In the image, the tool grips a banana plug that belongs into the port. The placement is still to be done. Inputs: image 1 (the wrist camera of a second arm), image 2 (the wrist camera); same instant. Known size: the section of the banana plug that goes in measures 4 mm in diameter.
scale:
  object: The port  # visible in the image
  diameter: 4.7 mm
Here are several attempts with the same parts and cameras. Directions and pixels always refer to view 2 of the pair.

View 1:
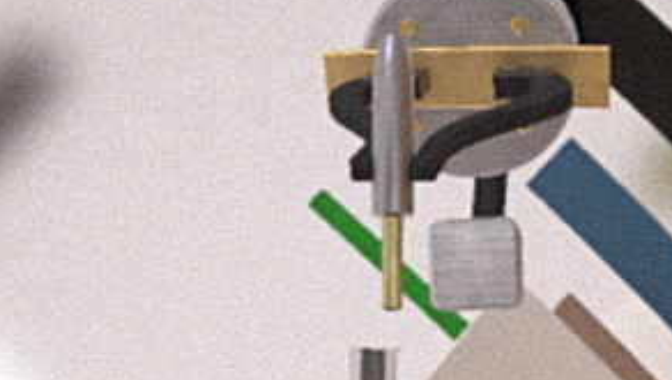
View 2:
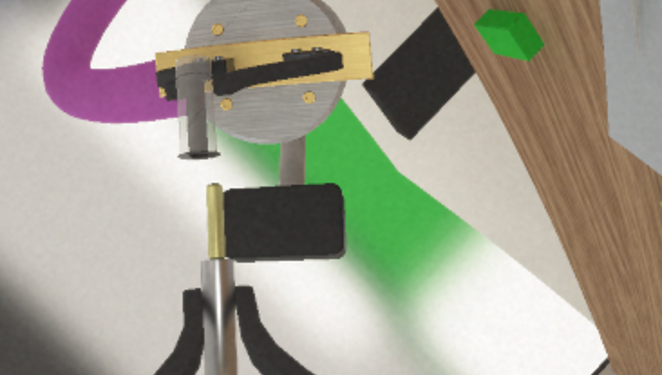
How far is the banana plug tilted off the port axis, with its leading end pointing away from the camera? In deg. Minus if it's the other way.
0
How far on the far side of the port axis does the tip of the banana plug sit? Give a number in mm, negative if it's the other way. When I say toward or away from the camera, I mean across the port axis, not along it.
0
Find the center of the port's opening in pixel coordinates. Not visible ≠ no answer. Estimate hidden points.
(198, 155)
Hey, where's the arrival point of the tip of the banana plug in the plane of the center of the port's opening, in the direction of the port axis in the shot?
(212, 154)
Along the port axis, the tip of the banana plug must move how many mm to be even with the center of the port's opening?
7 mm

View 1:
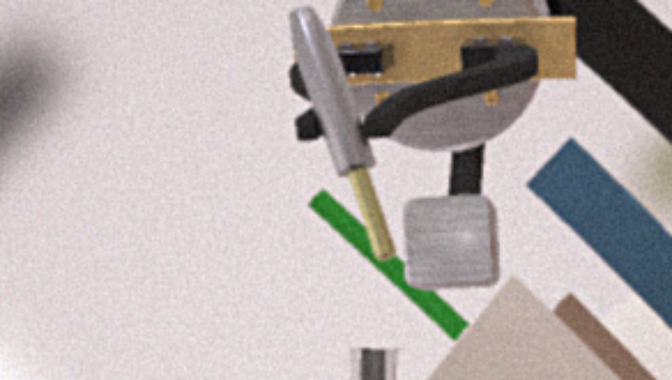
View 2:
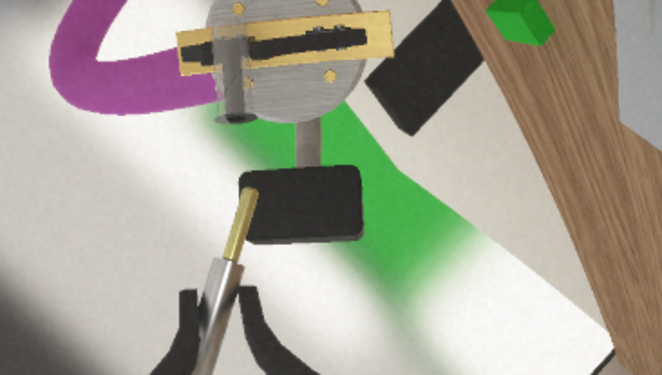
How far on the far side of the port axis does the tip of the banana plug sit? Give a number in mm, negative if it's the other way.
2
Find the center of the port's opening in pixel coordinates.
(236, 118)
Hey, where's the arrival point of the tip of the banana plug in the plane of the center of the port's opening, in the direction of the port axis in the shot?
(246, 119)
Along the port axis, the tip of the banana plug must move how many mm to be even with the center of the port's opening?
17 mm
